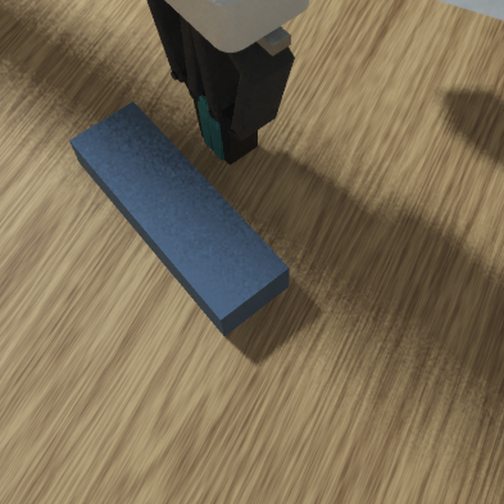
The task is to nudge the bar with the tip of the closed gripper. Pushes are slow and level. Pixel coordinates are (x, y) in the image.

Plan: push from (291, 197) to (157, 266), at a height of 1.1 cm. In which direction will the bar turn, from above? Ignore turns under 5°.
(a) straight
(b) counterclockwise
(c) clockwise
c
